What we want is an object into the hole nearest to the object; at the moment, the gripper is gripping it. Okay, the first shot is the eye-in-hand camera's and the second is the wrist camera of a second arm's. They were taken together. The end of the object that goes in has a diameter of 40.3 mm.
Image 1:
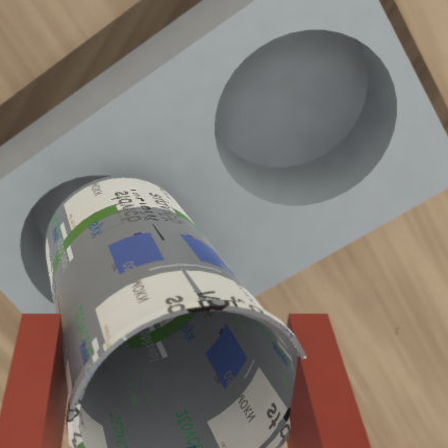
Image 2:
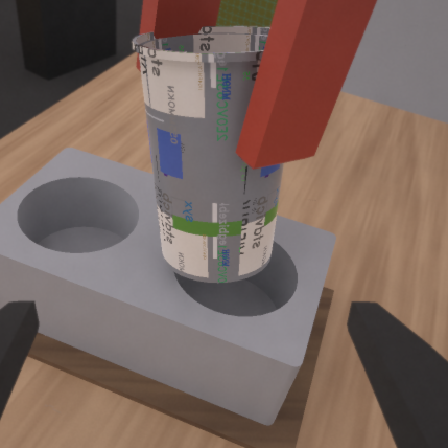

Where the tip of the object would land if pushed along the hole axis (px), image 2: (213,265)
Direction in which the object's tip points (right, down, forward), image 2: [0.01, 0.83, 0.56]
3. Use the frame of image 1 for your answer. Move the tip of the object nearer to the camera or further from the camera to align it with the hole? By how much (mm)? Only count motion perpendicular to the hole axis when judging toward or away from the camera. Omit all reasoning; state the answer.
Further, 7.6 mm
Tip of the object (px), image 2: (216,251)
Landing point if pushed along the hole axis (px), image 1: (117,229)
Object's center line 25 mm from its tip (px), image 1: (137,287)
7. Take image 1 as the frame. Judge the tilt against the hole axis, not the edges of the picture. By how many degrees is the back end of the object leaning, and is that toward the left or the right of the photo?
14°, toward the right.
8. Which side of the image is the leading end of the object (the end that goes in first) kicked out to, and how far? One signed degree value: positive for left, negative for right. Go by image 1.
14°
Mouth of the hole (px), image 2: (235,267)
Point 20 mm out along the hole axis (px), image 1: (98,286)
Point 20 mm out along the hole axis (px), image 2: (245,227)
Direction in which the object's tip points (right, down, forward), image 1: [-0.24, -0.50, 0.83]
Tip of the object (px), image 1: (116,241)
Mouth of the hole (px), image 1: (102,251)
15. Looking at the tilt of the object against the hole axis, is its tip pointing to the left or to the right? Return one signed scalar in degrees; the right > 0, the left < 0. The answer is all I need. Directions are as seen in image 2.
10
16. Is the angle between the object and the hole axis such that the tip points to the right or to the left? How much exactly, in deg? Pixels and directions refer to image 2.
Right, 10°
